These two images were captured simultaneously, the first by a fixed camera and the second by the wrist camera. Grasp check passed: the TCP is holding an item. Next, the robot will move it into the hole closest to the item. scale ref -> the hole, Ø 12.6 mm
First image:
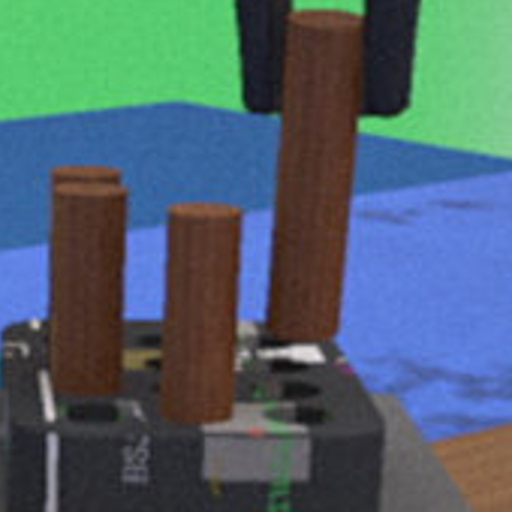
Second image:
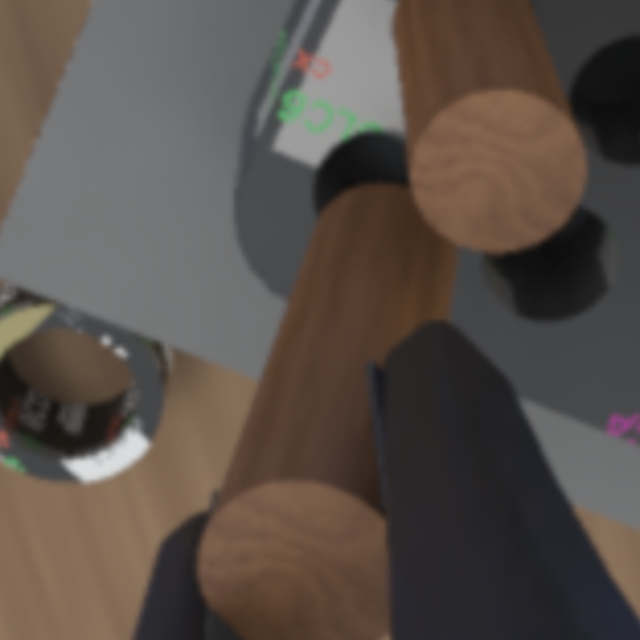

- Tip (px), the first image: (301,328)
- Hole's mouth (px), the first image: (299,415)
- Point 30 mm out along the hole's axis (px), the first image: (310,235)
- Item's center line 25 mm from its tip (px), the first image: (314,180)
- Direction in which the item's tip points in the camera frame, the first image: [-0.04, 0.86, 0.50]
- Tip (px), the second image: (383,252)
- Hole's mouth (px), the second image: (380,192)
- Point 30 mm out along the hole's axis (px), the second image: (392,344)
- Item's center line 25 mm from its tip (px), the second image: (350,382)
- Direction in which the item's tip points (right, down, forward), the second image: [0.16, -0.36, 0.92]
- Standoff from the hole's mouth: 14.8 mm
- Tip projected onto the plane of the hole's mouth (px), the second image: (378,184)
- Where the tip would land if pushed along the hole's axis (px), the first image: (296,416)
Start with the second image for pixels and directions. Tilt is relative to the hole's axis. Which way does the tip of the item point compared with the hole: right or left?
Right
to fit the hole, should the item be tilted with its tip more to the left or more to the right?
left
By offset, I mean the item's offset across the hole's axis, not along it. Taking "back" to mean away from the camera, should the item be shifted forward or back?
back
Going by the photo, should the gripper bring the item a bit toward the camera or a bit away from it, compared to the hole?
A bit away from the camera, 0.8 mm.
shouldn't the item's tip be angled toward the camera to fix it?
yes
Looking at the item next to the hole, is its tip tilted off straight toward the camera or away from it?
Its tip is tilted off away from the camera.
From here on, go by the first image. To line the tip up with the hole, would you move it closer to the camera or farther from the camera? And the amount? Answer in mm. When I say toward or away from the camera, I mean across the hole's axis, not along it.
0.6 mm farther
